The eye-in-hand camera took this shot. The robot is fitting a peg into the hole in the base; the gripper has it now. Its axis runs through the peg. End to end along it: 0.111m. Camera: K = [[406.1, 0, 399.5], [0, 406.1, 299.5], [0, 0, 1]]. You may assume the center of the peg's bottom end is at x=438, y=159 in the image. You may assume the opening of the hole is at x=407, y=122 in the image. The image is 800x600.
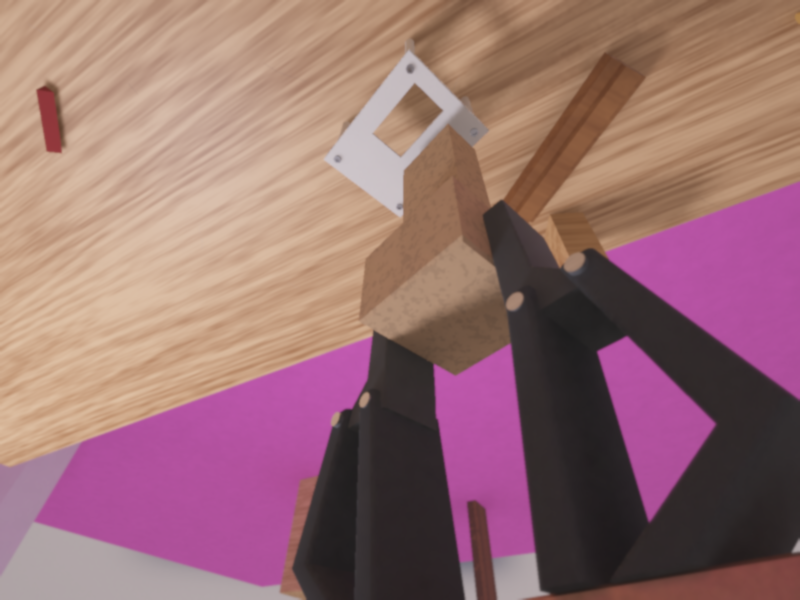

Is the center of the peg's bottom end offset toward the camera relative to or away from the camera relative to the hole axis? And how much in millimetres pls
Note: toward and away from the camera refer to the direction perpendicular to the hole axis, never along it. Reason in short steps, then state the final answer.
Tip at x=438, y=159, hole at x=407, y=122
Gap along the axis ≈ 11.7 mm
Pushed straight in, it lands at x=437, y=149
Its miss has a component of 29.5 px away from the camera
Scale that way ≈ 1.92 px/mm
Offset = 29.5 / 1.92 = 15.4 mm
Final answer: Away, 15.4 mm

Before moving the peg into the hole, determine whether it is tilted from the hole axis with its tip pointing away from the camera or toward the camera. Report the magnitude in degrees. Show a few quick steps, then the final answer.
If it were straight, the peg would be seen about 26° from end-on
It's seen about 26° from end-on
Its rear end leans 26 - 26 = 0°
Final answer: 0 degrees

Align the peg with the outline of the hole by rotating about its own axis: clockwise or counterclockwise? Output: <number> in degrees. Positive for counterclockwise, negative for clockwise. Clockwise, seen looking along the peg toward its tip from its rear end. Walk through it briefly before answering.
Across its tip, its midline runs from x=418, y=179 to x=459, y=137
Matched to the hole, that would run from x=418, y=179 to x=459, y=137
So it's rolled about 0°
Final answer: 0
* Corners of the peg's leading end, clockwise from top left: x=447, y=125, x=471, y=148, x=429, y=189, x=406, y=169
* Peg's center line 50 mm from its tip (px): x=445, y=213
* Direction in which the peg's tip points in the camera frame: [0.01, -0.70, 0.71]
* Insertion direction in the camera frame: [0.01, -0.70, 0.71]
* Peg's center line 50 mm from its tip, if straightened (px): x=445, y=213
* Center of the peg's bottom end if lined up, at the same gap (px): x=407, y=132
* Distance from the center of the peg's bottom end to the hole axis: 21.0 mm
